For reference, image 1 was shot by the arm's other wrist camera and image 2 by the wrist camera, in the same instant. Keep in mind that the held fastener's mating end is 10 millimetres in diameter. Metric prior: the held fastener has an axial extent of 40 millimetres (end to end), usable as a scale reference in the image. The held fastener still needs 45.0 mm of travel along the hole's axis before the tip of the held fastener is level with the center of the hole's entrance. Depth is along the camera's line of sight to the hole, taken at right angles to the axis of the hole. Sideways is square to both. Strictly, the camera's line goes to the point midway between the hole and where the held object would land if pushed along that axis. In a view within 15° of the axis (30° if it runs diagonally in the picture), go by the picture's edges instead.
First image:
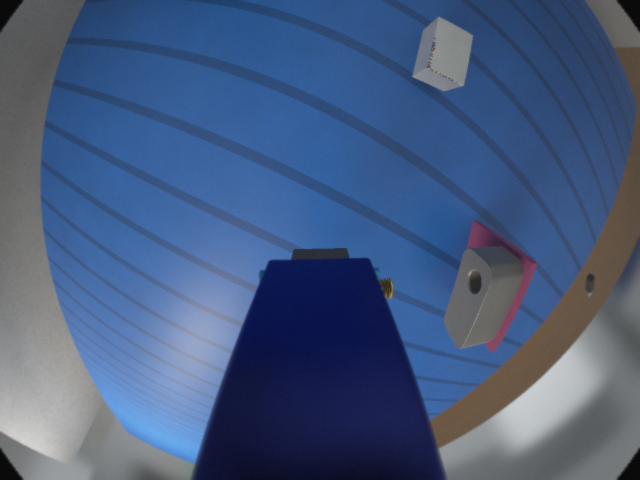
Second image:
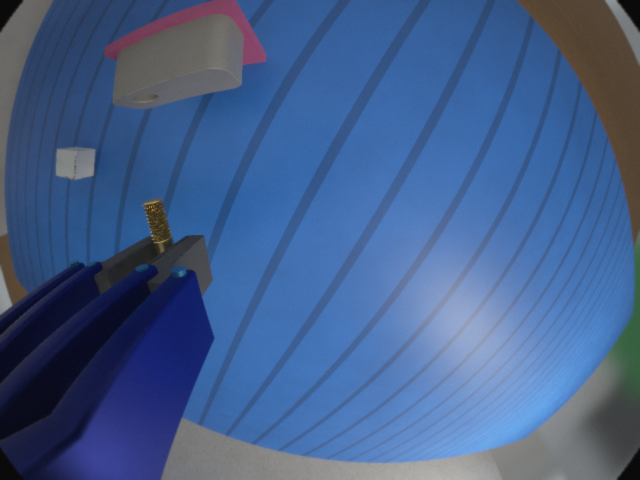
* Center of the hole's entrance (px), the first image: (474, 281)
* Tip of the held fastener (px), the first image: (391, 288)
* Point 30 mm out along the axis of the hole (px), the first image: (422, 286)
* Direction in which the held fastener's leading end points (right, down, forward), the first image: [0.99, -0.03, -0.10]
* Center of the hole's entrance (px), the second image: (145, 98)
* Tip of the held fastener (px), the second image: (152, 200)
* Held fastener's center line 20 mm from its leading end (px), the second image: (163, 242)
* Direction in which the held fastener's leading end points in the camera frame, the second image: [-0.06, -0.91, -0.41]
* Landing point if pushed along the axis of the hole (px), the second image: (147, 99)
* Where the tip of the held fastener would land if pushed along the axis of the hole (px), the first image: (472, 281)
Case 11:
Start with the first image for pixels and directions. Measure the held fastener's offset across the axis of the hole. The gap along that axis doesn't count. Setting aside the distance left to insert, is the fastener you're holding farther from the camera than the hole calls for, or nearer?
Farther
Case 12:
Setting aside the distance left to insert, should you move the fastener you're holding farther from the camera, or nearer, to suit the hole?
Nearer
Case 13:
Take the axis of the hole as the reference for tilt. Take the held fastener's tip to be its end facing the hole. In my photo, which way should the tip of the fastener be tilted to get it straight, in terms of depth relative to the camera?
Away from the camera
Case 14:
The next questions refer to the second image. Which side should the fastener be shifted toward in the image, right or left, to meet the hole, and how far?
Left, 1.0 mm
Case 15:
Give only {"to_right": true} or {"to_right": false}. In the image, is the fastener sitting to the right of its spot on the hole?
{"to_right": true}
